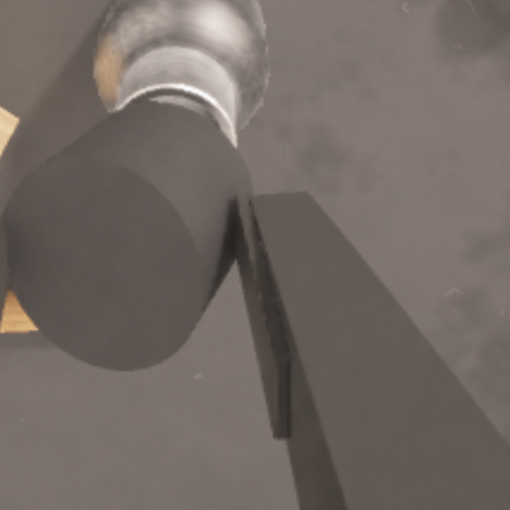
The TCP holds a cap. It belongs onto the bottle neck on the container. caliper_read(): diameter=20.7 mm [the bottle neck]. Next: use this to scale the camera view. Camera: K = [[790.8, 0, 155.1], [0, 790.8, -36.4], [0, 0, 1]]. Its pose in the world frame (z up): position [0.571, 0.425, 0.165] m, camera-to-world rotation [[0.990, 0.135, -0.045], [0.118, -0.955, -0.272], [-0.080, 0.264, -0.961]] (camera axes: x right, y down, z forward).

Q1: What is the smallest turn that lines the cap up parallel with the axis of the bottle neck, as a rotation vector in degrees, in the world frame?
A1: [4, 19, 0]
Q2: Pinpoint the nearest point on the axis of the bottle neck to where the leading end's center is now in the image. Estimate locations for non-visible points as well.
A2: (165,191)
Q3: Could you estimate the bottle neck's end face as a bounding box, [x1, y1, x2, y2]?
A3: [109, 87, 233, 200]
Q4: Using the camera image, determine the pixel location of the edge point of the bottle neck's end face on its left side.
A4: (109,136)
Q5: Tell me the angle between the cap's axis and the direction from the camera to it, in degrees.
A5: 33°
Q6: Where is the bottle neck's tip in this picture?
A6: (171,145)
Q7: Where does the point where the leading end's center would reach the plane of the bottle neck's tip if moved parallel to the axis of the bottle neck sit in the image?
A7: (171,144)
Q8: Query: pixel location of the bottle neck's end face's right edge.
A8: (233,153)
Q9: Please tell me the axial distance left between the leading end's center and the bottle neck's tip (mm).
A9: 14 mm
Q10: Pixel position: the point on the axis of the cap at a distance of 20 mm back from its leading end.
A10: (102,258)
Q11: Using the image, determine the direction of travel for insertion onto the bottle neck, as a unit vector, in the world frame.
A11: [0.00, 0.00, -1.00]
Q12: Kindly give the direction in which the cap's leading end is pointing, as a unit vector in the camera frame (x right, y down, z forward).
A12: [0.38, -0.14, 0.91]
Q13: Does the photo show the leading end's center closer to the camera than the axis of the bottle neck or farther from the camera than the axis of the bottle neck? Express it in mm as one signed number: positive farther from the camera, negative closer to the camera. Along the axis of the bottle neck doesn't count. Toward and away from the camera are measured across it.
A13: 0
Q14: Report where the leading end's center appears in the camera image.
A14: (165,190)
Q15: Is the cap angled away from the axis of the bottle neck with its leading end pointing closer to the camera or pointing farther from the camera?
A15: farther
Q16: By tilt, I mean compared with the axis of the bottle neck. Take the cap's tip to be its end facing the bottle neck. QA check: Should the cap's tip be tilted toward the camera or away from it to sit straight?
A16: The tip should be tilted 4° toward the camera.
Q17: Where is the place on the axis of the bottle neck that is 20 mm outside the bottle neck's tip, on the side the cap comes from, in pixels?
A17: (162,217)
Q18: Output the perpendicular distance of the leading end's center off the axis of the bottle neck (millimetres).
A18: 0 mm
